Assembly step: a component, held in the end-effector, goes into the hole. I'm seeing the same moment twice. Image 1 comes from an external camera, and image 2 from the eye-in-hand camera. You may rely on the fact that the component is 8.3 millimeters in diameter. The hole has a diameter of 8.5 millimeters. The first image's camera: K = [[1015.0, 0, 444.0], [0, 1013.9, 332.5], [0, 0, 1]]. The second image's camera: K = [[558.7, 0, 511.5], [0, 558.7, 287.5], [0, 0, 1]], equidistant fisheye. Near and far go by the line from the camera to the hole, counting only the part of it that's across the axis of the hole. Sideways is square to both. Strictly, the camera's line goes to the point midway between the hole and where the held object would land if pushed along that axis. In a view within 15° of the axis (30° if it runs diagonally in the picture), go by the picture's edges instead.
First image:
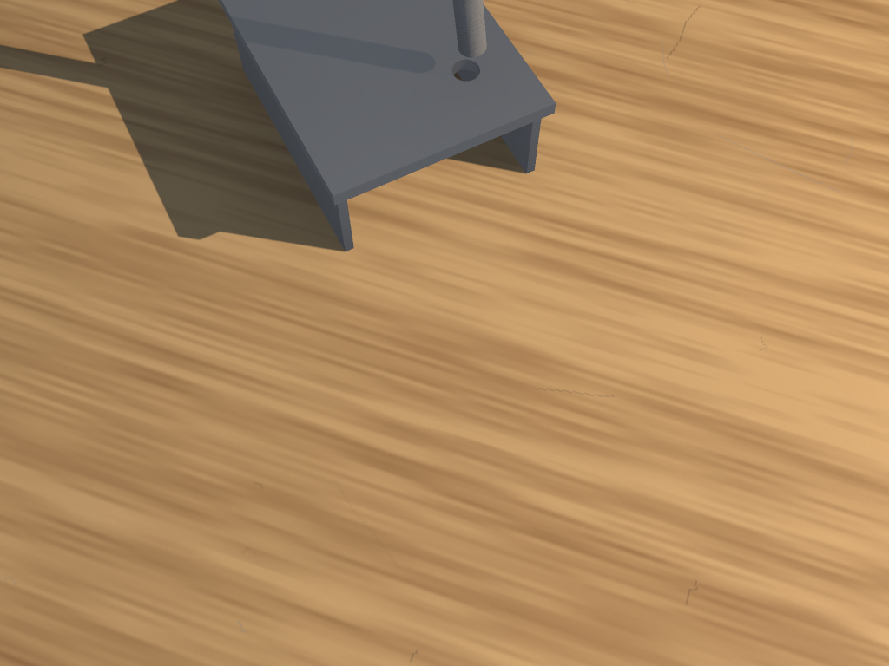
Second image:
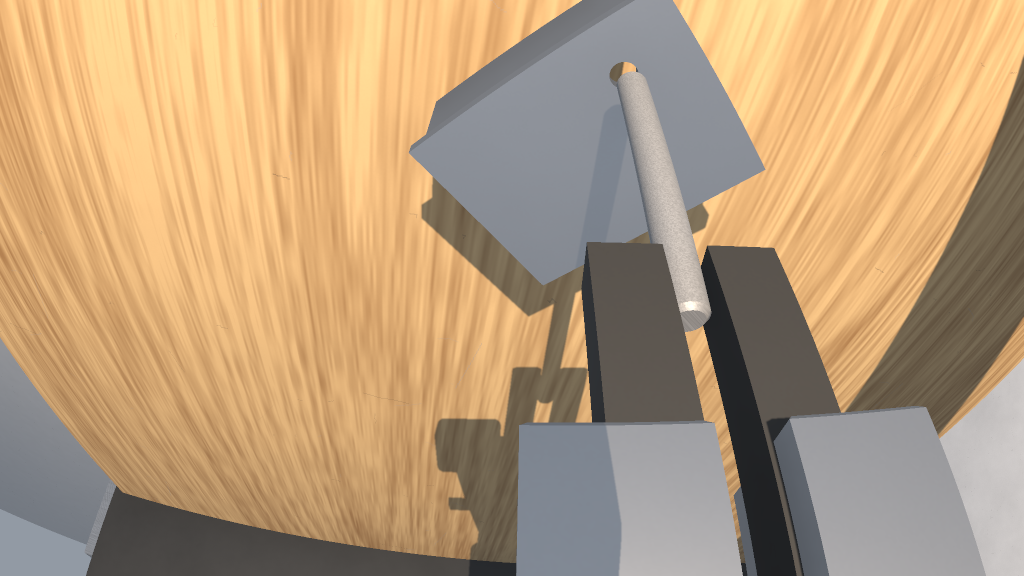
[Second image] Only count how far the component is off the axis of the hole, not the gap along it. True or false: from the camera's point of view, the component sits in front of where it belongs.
True
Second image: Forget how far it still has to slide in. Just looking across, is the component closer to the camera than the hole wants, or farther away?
closer
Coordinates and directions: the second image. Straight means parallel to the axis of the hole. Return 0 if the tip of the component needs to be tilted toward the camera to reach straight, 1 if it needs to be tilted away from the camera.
1
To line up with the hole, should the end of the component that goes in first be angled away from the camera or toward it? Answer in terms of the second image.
away
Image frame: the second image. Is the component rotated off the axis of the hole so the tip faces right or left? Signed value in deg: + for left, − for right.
-3
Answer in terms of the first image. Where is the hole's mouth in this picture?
[465, 70]
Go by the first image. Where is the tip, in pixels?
[472, 49]
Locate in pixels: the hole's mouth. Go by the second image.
[624, 75]
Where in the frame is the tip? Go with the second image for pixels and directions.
[631, 82]
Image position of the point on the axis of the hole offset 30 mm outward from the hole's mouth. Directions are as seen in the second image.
[642, 124]
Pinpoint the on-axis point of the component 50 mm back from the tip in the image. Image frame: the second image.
[663, 206]
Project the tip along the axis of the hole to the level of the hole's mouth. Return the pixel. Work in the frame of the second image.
[626, 69]
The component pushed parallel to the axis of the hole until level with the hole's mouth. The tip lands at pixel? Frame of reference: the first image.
[471, 72]
